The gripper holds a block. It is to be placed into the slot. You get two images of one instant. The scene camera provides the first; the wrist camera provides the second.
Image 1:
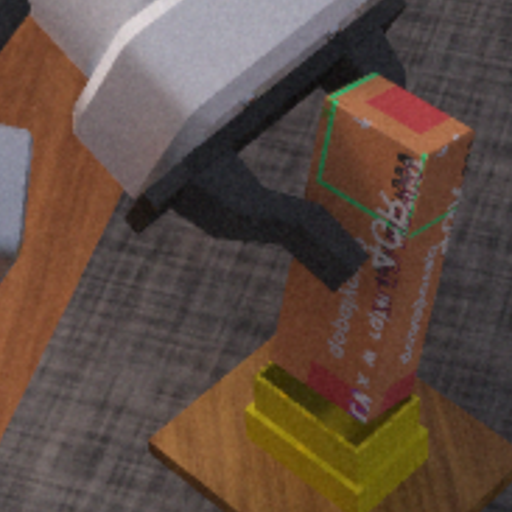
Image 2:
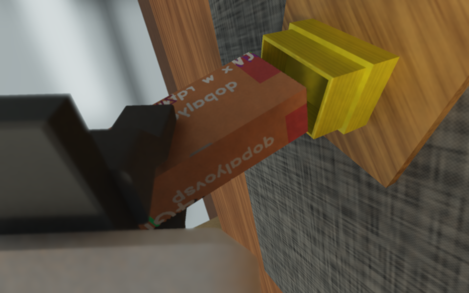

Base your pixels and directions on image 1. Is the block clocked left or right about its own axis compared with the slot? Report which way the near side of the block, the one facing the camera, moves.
Right

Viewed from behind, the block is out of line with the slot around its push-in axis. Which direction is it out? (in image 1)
Counterclockwise

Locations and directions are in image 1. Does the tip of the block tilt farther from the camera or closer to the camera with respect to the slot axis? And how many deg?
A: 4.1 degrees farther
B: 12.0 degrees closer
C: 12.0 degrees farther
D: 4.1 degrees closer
B

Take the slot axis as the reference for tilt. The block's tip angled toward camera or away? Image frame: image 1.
toward

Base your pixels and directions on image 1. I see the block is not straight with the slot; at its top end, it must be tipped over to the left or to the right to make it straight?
It must be tipped to the left.

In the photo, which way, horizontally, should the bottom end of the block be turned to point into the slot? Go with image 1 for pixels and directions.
Right

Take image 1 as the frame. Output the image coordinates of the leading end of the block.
x=340, y=378

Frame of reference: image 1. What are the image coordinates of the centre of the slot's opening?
x=335, y=386

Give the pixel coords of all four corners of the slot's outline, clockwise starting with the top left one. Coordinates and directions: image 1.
x=259, y=375, x=315, y=328, x=412, y=397, x=356, y=447

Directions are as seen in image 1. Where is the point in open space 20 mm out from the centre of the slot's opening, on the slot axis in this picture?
x=335, y=340

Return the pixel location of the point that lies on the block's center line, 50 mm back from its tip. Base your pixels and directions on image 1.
x=372, y=235

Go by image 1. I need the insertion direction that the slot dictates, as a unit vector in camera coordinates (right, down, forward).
[0.04, 0.73, 0.68]

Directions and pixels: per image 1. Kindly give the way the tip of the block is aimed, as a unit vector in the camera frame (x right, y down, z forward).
[-0.15, 0.85, 0.51]

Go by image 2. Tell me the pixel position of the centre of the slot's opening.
x=286, y=85

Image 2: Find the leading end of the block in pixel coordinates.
x=279, y=89

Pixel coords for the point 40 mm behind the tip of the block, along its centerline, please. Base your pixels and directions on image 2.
x=191, y=140

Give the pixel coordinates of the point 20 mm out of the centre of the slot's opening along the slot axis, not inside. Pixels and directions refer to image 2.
x=243, y=98

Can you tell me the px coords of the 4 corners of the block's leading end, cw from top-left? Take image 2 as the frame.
x=253, y=52, x=306, y=87, x=308, y=127, x=260, y=90

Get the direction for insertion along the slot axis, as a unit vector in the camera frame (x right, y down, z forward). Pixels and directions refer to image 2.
[0.88, -0.33, 0.36]

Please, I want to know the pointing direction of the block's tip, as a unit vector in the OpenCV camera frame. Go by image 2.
[0.84, -0.51, 0.16]

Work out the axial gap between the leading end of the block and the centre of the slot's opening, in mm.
3 mm

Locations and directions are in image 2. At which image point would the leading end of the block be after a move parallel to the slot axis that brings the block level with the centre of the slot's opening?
x=285, y=87

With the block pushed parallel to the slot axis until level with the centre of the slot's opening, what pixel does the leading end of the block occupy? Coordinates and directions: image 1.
x=340, y=385

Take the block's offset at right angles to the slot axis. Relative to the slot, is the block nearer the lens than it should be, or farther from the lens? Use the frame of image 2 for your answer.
Farther

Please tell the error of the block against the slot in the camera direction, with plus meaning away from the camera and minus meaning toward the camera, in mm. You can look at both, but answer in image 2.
+1 mm

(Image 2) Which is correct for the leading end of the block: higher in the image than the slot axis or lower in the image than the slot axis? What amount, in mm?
0 mm
